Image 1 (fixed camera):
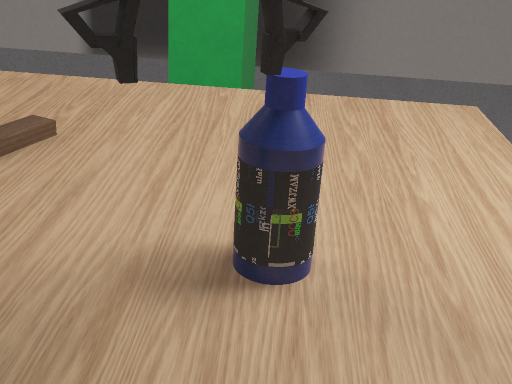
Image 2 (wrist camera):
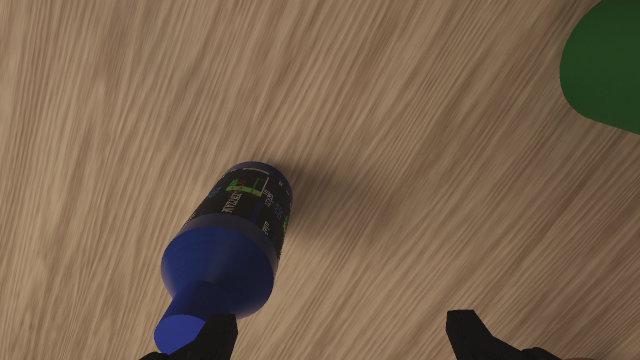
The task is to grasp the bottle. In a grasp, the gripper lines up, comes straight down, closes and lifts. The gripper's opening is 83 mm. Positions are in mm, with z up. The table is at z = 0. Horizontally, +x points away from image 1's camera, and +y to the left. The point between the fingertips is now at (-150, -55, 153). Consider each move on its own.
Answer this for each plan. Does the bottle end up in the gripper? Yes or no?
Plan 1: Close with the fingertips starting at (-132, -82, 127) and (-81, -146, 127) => Yes
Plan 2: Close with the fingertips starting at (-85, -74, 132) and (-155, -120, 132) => No
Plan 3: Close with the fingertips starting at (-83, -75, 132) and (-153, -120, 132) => No
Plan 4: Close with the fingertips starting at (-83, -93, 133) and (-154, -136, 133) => Yes
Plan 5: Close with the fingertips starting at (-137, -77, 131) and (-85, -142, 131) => Yes
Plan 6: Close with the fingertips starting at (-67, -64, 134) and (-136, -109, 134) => No
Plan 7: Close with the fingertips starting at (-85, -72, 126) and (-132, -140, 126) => Yes
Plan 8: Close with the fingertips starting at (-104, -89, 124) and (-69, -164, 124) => No
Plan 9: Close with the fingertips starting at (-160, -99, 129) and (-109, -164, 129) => No
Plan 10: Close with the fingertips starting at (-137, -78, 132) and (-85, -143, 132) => Yes
